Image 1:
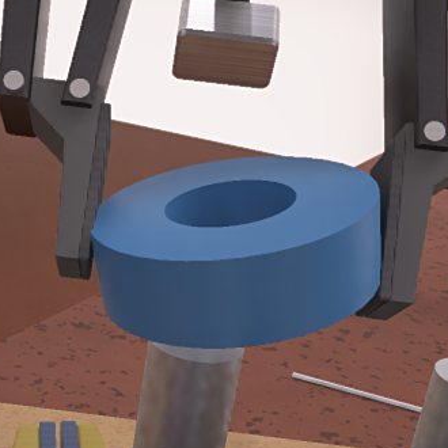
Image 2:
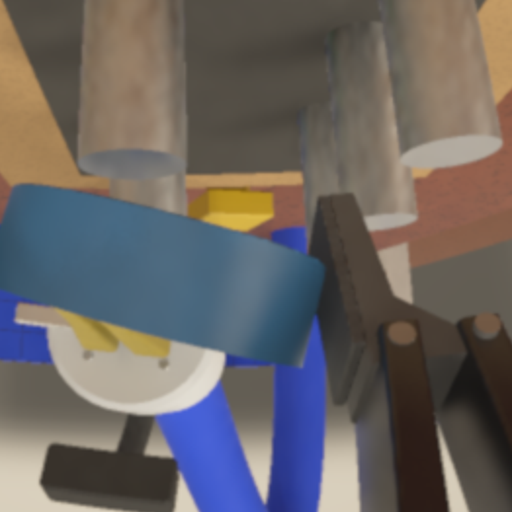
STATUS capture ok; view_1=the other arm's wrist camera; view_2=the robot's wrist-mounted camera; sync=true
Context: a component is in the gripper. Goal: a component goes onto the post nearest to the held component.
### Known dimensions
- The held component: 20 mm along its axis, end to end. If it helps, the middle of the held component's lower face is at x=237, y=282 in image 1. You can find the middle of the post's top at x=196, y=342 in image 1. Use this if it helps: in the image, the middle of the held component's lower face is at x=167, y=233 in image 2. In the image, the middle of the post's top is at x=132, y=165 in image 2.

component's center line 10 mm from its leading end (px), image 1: x=233, y=242
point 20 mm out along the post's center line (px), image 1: x=210, y=262
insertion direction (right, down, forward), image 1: [-0.10, 0.90, 0.41]
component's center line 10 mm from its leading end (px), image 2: x=154, y=281
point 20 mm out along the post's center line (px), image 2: x=131, y=260
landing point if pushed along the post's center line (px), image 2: x=167, y=161
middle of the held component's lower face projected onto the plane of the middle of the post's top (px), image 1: x=226, y=341
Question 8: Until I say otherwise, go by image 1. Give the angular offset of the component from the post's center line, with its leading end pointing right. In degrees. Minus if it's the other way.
+14.7
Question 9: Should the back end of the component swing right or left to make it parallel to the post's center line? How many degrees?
14.7 deg right
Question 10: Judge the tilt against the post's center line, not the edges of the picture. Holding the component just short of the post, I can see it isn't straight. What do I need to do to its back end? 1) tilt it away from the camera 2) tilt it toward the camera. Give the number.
1
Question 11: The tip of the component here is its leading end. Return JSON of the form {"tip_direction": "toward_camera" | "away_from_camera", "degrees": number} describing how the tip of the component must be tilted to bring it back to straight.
{"tip_direction": "toward_camera", "degrees": 6.7}
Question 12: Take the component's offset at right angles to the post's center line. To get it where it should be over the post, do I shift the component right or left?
left
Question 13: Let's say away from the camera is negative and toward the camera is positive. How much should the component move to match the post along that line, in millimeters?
+3 mm
